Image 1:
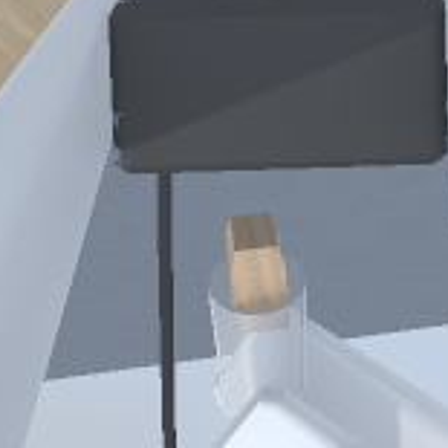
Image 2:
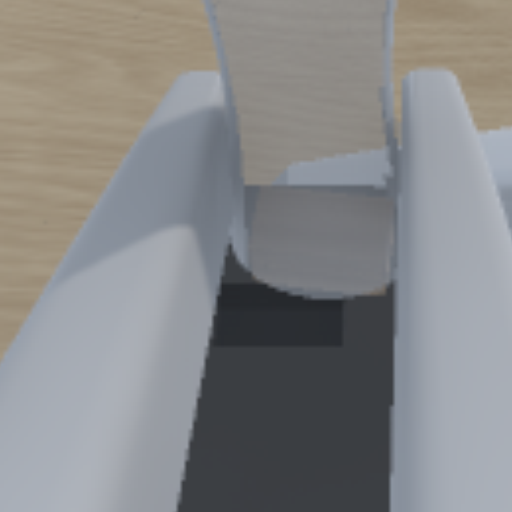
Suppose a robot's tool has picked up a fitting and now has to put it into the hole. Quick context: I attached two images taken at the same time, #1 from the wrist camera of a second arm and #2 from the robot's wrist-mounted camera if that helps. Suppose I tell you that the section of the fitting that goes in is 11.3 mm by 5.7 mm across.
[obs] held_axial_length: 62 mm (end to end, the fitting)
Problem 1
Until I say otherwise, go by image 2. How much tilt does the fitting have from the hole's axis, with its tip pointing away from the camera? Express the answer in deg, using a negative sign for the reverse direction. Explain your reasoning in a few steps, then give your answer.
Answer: Tip at (325, 265)
30 mm back along its center line: (309, 105)
If it were straight, that would be at (330, 96)
The difference has a component of 9.4 px towards the camera
At about 11.81 px/mm, that's 9.4 / 11.81 = 0.8 mm
Its back end leans asin(0.8 / 30) = 2° that way, so its tip points away from the camera
Answer: +2
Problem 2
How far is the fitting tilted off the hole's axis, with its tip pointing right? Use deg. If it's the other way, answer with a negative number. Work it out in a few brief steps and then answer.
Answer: Tip at (325, 265)
30 mm back along its center line: (309, 105)
If it were straight, that would be at (330, 96)
The difference has a component of 21.0 px left
At about 13.34 px/mm, that's 21.0 / 13.34 = 1.6 mm
Its back end leans asin(1.6 / 30) = 3° that way, so its tip points right
Answer: +3
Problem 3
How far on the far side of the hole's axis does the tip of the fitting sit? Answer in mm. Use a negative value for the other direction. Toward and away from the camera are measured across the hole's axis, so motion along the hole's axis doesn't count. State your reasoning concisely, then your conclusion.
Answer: Image 2: tip at (325, 265), hole at (279, 314)
Image 1: tip at (253, 231), hole at (253, 126)
Let g be the gap along the axis, d the offset away from image 2's camera, and s the offset to the right in image 2
s ≈ 4.0 mm
In image 2 it looks 4.0 mm out along the axis: 0.39 g + 0.92 d - 0.02 s = 4.0
In image 1 it looks 11.0 mm out along the axis: 0.96 g - 0.03 d + 0.3 s = 11.0
Solving: g = 10.2 mm, d = 0.1 mm
Answer: +0.1
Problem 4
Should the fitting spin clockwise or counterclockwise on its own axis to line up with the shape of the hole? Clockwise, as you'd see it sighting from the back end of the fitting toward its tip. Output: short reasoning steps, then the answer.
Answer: Across its tip, its midline runs from (273, 259) to (377, 270)
Matched to the hole, that would run from (273, 265) to (377, 264)
So it's rolled about 7° clockwise
Answer: counterclockwise
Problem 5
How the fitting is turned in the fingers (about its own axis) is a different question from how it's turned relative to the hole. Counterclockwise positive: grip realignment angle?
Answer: +7°
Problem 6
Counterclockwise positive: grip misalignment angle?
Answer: -7°
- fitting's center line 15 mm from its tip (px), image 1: (262, 361)
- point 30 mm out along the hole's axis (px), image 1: (263, 390)
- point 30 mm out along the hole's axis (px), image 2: (278, 159)
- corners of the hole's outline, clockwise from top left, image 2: (216, 282), (344, 283), (343, 346), (213, 346)
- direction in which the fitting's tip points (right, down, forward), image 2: [-0.03, 0.59, 0.81]
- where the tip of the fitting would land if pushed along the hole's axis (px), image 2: (324, 313)
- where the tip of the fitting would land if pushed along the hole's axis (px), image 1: (249, 138)
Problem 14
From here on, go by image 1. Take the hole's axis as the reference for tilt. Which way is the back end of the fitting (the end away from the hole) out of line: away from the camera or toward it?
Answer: Away from the camera
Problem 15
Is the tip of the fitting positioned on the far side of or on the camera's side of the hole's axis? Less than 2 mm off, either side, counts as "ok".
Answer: camera's side
